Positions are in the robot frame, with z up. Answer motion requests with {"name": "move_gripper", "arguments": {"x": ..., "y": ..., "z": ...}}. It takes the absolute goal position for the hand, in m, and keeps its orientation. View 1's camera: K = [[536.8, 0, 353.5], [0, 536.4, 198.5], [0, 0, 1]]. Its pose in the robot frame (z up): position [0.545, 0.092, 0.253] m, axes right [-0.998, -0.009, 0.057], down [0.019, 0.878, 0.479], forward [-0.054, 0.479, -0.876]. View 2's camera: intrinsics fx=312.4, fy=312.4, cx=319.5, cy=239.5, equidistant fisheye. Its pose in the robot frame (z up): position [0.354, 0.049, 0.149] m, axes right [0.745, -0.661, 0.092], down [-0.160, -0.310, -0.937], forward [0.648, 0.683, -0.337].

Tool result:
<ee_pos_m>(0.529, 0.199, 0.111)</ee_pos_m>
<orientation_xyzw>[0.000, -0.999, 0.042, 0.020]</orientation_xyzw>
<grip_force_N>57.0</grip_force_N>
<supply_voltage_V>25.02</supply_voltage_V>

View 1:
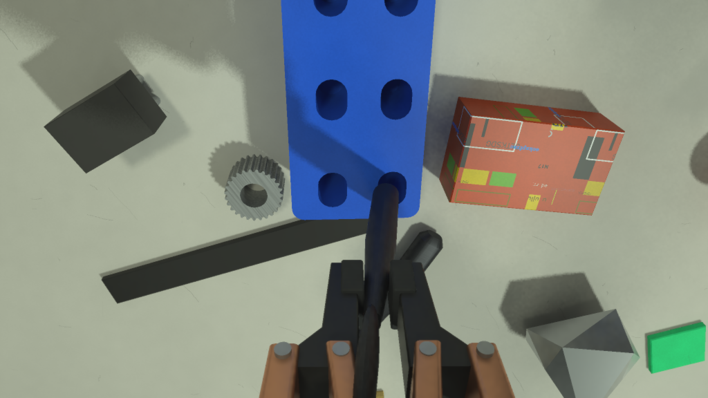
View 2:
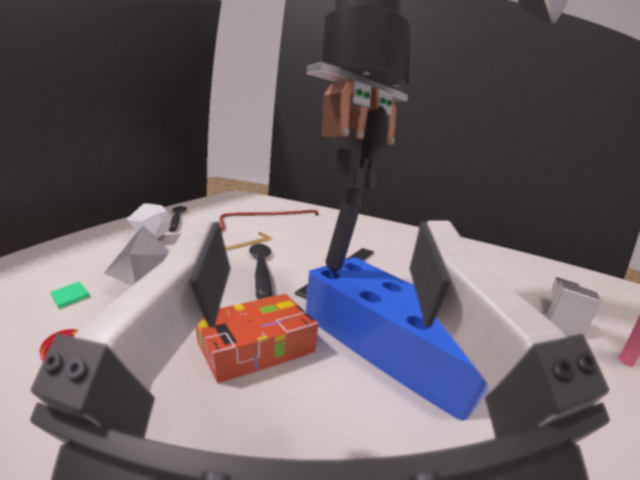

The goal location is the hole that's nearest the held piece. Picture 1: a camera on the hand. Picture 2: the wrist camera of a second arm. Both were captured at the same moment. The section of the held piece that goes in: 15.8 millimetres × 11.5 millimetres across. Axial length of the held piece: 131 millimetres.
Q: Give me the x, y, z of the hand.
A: (0.529, 0.199, 0.111)

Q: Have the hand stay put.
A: {"name": "move_gripper", "arguments": {"x": 0.529, "y": 0.199, "z": 0.111}}

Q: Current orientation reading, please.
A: [0.000, -0.999, 0.042, 0.020]
